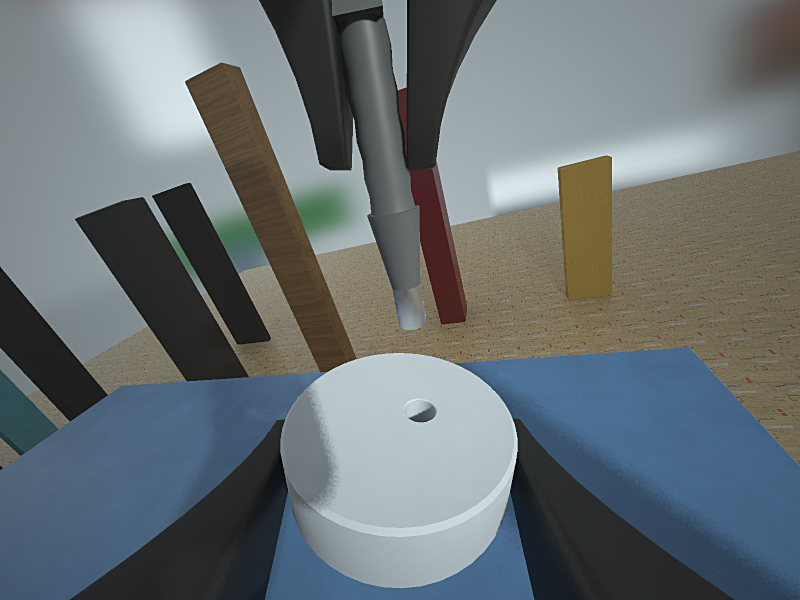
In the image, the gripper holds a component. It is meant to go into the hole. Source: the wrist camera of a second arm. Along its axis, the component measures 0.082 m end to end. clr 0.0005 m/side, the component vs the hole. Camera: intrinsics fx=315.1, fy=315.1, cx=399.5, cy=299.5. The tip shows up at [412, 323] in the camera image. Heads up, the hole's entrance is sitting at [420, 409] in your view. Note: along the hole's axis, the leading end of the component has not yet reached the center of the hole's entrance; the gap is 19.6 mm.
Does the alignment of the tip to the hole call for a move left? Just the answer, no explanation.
No
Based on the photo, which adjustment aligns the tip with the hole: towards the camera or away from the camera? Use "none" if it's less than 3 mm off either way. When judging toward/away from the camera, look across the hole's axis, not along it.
Towards
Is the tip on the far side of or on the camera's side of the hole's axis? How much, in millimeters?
8.4 mm to the far side
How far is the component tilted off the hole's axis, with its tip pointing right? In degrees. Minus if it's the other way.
9.7
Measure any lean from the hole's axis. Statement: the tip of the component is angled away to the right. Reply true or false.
true
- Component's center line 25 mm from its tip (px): [395, 223]
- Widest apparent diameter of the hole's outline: 31 px
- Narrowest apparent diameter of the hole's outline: 22 px
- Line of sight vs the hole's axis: 47.8°
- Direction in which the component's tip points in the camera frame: [0.17, 0.91, 0.38]
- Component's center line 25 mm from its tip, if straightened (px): [414, 221]
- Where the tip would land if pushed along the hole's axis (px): [411, 387]
